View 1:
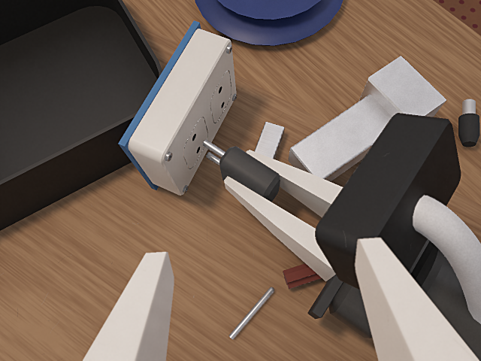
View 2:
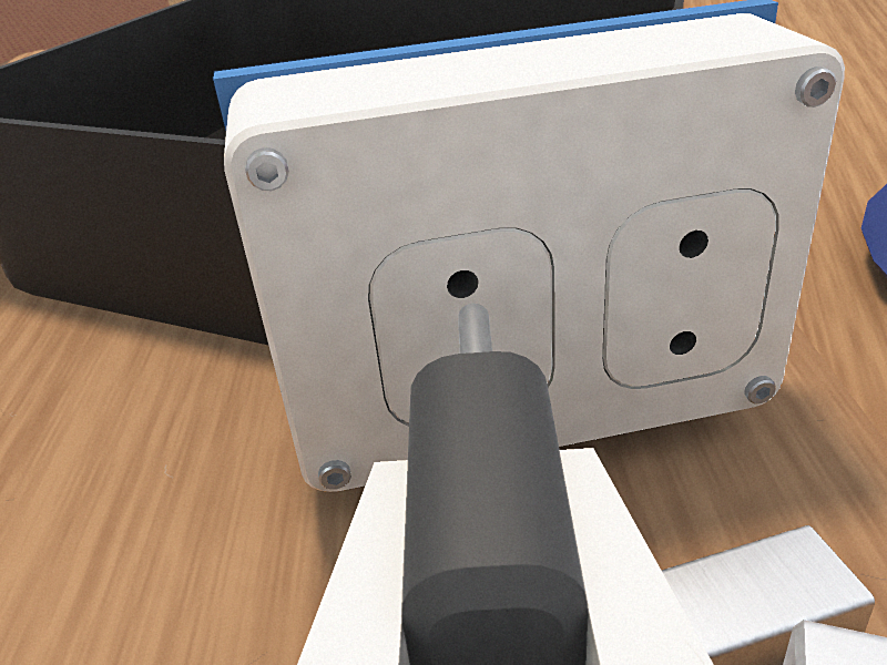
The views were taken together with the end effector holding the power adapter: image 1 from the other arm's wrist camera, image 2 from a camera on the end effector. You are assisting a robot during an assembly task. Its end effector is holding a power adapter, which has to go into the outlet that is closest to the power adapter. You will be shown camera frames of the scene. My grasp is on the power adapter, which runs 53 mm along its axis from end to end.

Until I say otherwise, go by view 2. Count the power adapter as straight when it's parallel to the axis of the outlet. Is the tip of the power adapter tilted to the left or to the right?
The tip is tilted to the right.
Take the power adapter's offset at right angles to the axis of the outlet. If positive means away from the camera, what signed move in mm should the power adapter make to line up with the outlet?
-1.0 mm
